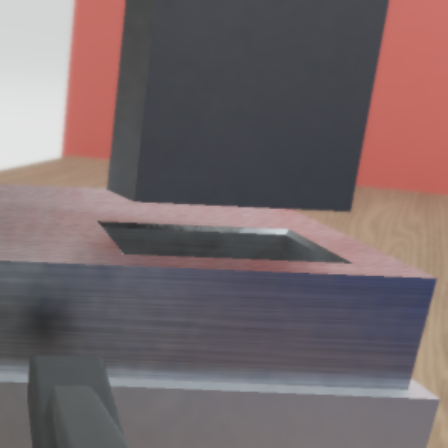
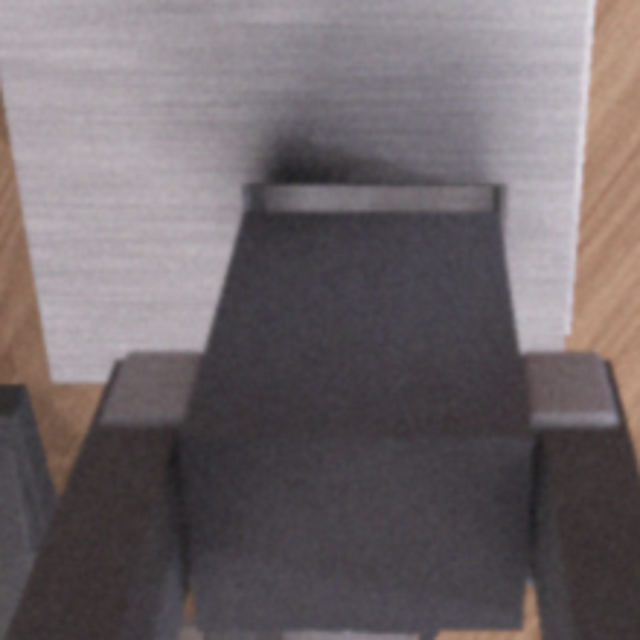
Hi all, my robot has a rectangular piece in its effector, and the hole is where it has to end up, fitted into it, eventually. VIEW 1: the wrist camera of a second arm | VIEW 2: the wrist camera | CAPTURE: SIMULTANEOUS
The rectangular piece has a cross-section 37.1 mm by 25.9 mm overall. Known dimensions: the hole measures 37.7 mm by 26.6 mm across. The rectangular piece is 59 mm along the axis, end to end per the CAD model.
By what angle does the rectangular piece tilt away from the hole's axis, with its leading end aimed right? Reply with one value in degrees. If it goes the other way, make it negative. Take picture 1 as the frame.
1

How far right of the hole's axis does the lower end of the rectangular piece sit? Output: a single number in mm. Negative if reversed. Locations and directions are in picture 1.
0
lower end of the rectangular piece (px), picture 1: (218, 199)
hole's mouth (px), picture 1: (213, 240)
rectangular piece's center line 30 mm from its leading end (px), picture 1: (242, 27)
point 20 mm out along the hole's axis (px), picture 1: (231, 131)
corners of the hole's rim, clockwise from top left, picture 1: (102, 222), (286, 229), (345, 261), (128, 253)
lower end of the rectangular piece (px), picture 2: (372, 291)
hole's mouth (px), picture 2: (375, 265)
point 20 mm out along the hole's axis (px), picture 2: (371, 338)
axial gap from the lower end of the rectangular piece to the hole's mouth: 8 mm
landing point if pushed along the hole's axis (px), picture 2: (374, 265)
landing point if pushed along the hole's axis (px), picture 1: (212, 240)
